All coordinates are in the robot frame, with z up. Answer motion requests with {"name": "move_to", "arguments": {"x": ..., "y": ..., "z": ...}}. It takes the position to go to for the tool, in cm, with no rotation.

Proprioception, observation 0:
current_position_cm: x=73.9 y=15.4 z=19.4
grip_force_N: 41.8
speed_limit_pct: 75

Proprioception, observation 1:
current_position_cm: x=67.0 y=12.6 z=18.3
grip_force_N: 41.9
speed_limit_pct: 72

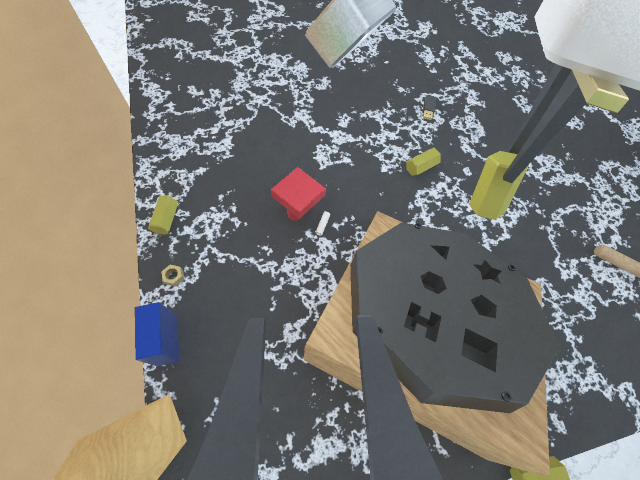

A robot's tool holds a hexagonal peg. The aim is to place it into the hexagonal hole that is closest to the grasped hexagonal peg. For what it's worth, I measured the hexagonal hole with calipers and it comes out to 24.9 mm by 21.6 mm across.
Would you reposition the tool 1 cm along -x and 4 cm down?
{"name": "move_to", "arguments": {"x": 66.0, "y": 12.6, "z": 14.3}}

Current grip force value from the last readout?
41.9 N
